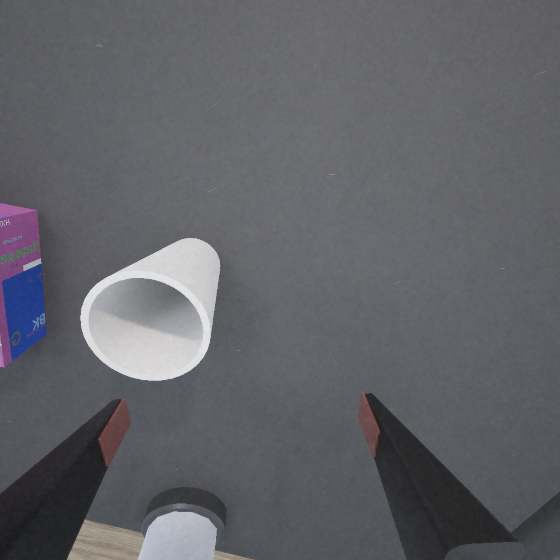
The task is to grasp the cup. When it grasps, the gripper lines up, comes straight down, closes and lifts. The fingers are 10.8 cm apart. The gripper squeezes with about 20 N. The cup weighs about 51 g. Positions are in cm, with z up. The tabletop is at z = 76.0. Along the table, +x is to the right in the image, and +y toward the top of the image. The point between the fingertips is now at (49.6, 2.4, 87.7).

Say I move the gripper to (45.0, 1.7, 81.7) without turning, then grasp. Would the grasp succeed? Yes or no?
No

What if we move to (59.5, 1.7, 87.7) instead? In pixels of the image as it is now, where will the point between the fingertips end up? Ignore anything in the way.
(447, 411)

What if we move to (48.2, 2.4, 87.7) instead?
(215, 408)

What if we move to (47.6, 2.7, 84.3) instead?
(213, 359)
